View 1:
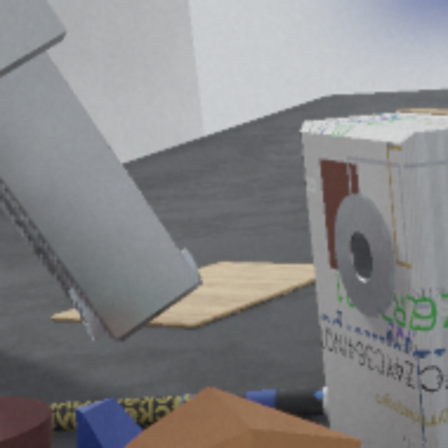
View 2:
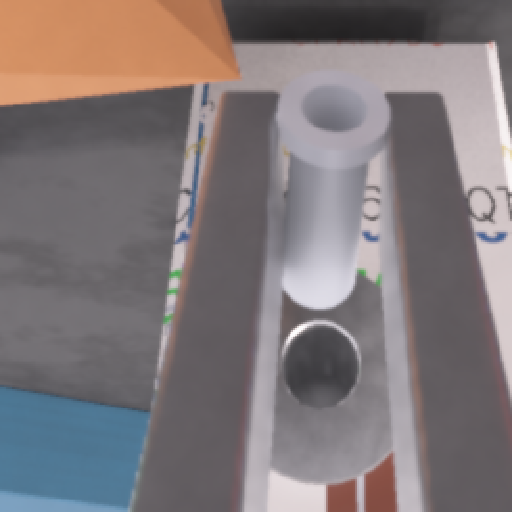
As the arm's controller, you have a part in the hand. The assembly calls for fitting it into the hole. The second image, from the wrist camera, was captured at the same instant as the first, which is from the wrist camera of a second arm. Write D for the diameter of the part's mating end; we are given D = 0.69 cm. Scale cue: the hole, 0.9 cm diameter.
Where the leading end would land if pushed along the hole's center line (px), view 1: (359,241)
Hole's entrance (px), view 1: (361,256)
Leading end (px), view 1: (193,267)
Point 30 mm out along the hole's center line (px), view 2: (317,251)
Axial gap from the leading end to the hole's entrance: 31.6 mm

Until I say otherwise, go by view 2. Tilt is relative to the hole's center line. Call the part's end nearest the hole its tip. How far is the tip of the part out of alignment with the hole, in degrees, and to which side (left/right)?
5 degrees, left

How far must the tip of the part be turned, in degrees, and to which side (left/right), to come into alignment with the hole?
5 degrees, right
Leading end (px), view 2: (317,274)
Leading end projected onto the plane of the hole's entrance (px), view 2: (320,391)
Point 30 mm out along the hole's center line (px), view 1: (204,281)
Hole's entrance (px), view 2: (320,364)

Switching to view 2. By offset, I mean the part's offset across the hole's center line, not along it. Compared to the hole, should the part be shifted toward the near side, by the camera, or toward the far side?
Toward the far side, 2.8 mm.

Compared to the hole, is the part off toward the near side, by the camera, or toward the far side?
Toward the near side, 2.8 mm.

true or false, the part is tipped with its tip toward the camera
true

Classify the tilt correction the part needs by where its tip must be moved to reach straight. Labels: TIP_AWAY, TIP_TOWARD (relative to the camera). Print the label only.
TIP_AWAY
